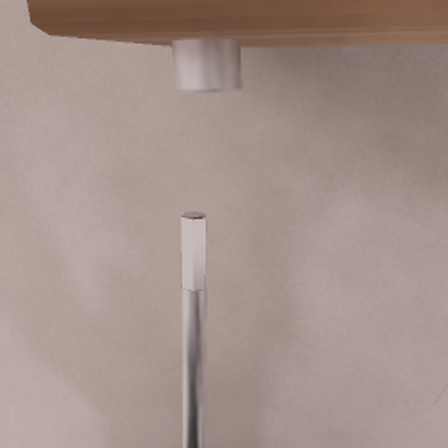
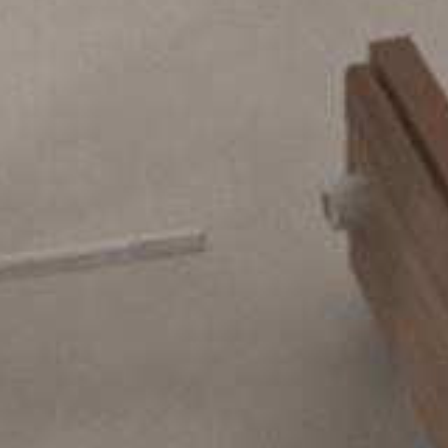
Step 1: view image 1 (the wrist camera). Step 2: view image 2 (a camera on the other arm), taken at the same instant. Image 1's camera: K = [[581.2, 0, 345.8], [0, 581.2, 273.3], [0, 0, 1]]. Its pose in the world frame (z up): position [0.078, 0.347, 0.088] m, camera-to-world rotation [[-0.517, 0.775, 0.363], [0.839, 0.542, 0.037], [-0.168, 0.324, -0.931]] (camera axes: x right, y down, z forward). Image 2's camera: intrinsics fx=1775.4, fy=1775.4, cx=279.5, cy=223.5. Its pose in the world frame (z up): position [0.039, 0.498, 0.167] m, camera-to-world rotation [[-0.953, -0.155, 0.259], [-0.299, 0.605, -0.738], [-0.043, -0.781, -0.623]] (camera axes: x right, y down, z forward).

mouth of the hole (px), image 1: (210, 92)
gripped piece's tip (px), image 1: (194, 214)
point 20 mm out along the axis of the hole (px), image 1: (225, 268)
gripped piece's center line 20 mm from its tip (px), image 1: (194, 351)
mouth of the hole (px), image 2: (326, 206)
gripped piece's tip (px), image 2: (204, 239)
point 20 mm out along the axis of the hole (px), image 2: (174, 236)
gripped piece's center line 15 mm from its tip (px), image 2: (91, 255)
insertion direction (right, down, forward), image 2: [0.97, -0.19, 0.18]
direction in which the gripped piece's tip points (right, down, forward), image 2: [0.99, -0.14, 0.07]
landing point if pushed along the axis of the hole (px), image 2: (314, 217)
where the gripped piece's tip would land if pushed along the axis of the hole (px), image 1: (181, 90)
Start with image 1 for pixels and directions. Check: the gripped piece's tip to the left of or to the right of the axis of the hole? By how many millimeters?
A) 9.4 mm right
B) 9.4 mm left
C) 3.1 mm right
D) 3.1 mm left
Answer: D
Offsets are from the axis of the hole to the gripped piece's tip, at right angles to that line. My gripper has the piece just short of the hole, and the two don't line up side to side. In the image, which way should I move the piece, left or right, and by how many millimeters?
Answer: Right, 3.1 mm
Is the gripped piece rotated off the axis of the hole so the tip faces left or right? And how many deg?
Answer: right, 5.5 degrees
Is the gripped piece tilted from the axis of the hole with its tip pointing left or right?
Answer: right
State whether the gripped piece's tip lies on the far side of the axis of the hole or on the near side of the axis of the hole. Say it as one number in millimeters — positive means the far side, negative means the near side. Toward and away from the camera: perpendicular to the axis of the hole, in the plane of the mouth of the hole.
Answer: +8.4
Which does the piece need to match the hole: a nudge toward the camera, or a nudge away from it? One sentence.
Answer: It needs a nudge toward the camera.
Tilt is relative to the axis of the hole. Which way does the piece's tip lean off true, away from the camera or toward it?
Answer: Toward
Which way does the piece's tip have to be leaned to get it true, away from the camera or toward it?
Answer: Away
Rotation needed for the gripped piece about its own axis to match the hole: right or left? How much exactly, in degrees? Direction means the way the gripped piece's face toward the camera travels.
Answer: Unclear from this view: probably between 8.0 degrees left and 20.0 degrees right. I'd look again from closer, or from another side.
